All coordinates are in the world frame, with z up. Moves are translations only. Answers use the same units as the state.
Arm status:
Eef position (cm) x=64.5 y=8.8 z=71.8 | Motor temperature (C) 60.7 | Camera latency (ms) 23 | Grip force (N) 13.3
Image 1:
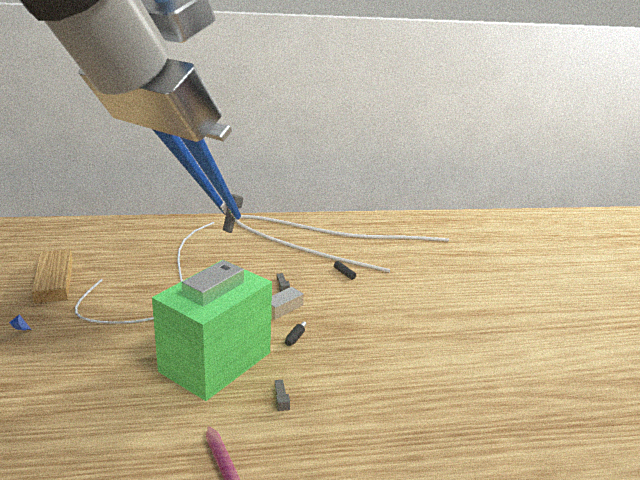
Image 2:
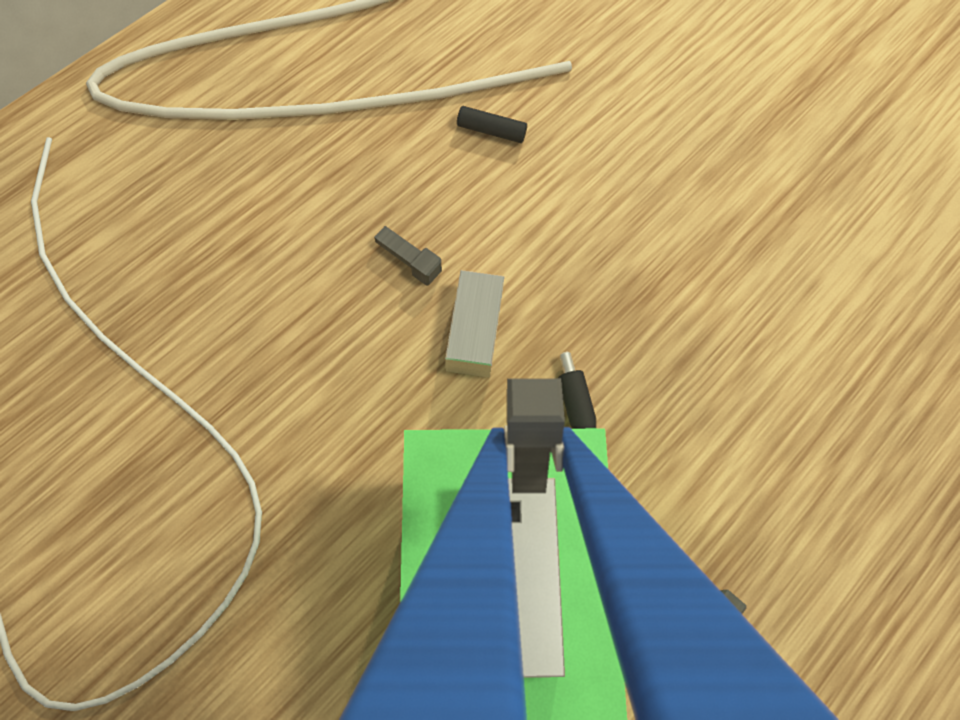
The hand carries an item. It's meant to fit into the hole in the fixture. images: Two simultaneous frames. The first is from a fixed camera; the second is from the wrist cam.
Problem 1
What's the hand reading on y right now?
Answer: 8.8
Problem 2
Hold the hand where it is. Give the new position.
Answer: x=64.5 y=8.8 z=71.8
